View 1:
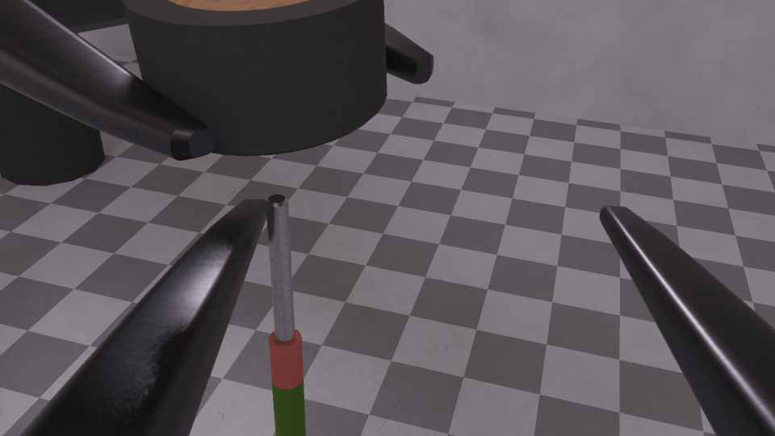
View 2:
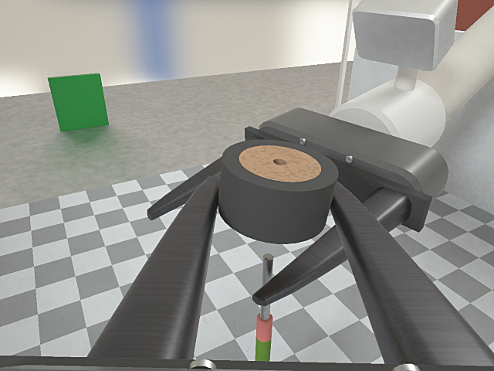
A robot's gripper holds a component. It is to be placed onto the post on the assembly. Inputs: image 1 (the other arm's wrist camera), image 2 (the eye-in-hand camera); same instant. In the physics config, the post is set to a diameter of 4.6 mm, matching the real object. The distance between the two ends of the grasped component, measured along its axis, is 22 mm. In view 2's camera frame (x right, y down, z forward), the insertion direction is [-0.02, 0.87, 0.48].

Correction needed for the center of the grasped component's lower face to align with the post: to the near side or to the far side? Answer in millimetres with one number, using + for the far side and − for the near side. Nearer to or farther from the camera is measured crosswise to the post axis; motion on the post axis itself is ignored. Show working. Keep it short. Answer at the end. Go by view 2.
View 2: lower end at (271, 211), post at (268, 255)
View 1: lower end at (271, 99), post at (276, 198)
Let g be the gap along the axis, d the offset away from view 2's camera, and s the offset to the right in view 2
s ≈ 0.4 mm
In view 2 it looks 17.4 mm out along the axis: 0.77 g + 0.64 d = 17.4
In view 1 it looks 18.4 mm out along the axis: 0.87 g - 0.43 d - 0.25 s = 18.4
Solving: g = 21.8 mm, d = 1.0 mm
=> -1.0
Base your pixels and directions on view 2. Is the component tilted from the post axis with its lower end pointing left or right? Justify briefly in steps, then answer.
Lower end at (271, 211)
20 mm back along its center line: (279, 166)
If it were straight, that would be at (274, 166)
The difference has a component of 5.0 px right
At about 2.71 px/mm, that's 5.0 / 2.71 = 1.8 mm
Its tail end leans asin(1.8 / 20) = 5° that way, so its lower end points left
=> left
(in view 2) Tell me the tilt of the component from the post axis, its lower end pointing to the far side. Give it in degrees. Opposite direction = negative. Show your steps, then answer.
If it were straight, the component would be seen about 57° from end-on
It's seen about 58° from end-on
Its tail end leans 58 - 57 = 1° to the far side, so its lower end points to the near side
=> -1
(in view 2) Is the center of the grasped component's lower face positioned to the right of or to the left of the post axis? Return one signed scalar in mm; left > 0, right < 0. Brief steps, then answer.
Lower end at (271, 211), post at (268, 255)
Gap along the axis ≈ 21.8 mm
Pushed straight on, it lands at (269, 254)
Its miss has a component of 0.9 px right
Scale that way ≈ 2.36 px/mm
Offset = 0.9 / 2.36 = 0.4 mm
=> -0.4
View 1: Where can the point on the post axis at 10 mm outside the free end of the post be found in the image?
(274, 154)
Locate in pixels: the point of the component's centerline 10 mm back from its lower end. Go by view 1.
(264, 47)
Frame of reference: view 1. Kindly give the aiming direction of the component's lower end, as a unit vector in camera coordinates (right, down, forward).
[0.03, 0.81, 0.58]
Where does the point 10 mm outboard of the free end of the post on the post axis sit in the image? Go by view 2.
(269, 236)
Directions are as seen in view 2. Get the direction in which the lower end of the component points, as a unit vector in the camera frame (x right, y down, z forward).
[-0.11, 0.87, 0.48]
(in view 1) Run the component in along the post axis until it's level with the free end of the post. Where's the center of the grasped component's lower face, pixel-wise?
(277, 200)
